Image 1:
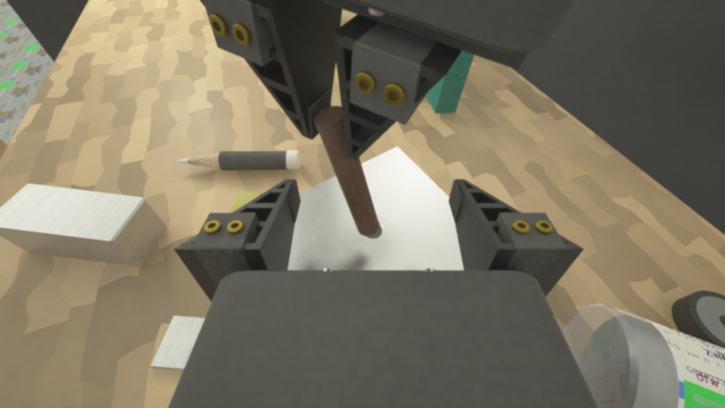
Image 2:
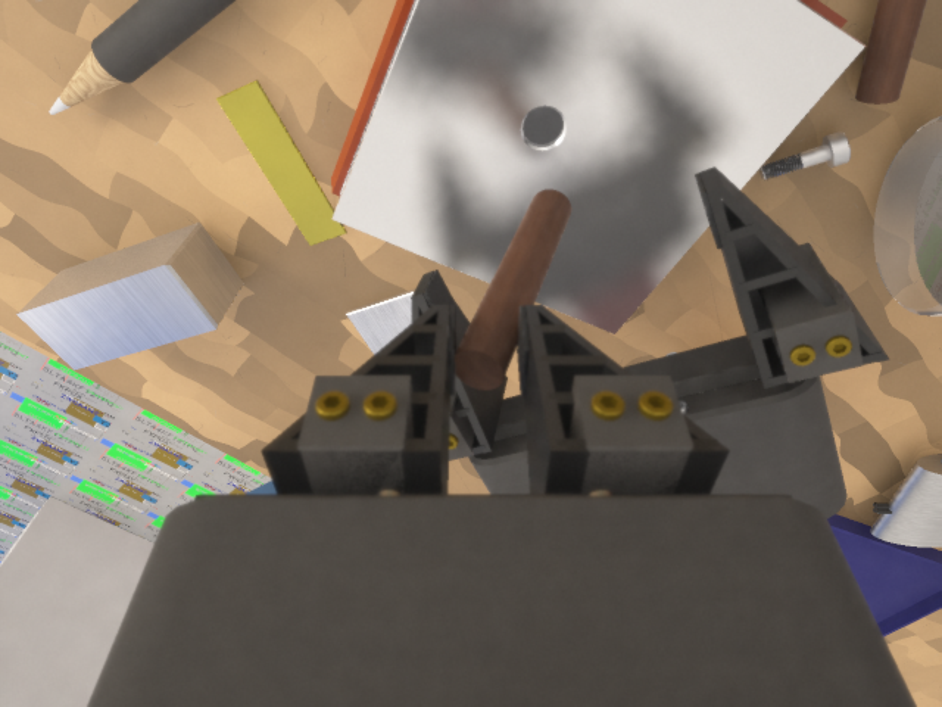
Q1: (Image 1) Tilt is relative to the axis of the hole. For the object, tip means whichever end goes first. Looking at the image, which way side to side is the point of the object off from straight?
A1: Right
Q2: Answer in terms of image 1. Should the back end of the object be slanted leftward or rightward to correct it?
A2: It should be slanted rightward.
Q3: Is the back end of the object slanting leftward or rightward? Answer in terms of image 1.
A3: It slants leftward.
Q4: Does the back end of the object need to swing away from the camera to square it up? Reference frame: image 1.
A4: No
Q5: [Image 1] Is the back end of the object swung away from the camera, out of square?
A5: Yes
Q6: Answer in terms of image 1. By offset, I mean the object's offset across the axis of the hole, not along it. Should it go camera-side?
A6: No.
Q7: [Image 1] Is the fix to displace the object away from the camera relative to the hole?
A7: Yes
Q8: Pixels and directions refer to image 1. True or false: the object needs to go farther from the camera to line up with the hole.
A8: True
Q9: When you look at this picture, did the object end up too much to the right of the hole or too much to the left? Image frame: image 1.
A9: left
